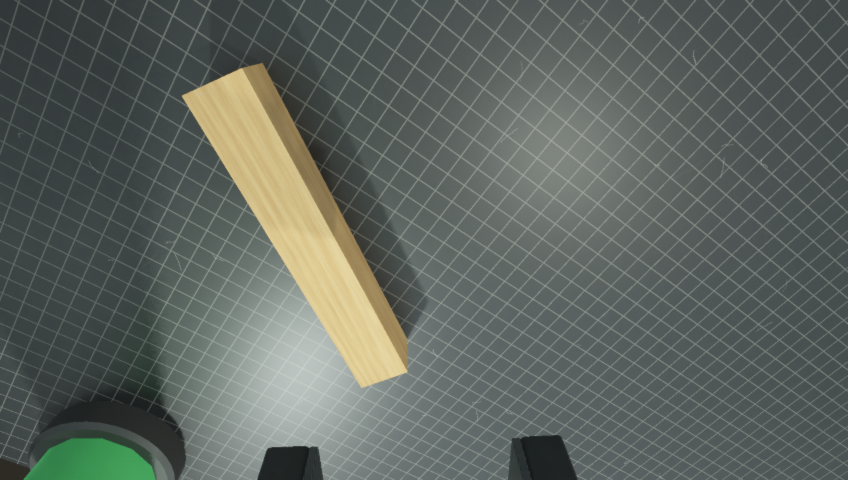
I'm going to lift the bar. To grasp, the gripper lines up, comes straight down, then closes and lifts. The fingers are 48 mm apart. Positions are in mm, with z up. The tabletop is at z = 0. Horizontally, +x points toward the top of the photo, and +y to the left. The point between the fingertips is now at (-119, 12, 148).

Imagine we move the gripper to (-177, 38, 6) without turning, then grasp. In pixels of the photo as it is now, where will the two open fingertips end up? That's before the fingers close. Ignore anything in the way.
(327, 331) and (408, 328)

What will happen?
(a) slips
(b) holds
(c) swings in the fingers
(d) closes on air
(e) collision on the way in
b

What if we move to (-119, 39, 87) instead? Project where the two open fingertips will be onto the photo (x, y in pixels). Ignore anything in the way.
(277, 334) and (404, 330)

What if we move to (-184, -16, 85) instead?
(423, 448) and (529, 444)

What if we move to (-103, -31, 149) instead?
(498, 431) and (691, 423)

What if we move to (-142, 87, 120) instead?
(114, 457) and (261, 451)

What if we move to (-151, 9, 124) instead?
(353, 478) and (495, 472)

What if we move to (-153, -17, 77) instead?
(424, 381) and (534, 377)

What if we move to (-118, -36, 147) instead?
(509, 466) and (687, 458)
